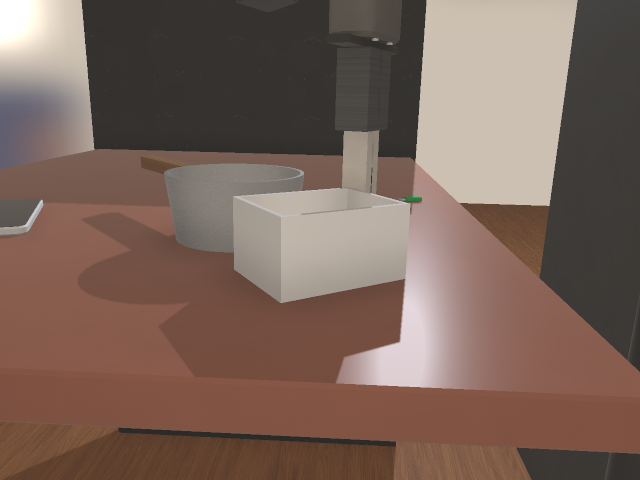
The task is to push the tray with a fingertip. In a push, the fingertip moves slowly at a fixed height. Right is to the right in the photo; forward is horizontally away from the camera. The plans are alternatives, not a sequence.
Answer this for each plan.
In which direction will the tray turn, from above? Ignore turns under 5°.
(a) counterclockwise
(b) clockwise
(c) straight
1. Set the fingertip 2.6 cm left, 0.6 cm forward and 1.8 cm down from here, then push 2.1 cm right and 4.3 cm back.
b
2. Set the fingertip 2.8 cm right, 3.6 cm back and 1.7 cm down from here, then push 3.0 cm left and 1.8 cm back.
c
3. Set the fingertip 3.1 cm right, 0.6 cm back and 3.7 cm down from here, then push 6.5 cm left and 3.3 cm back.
a
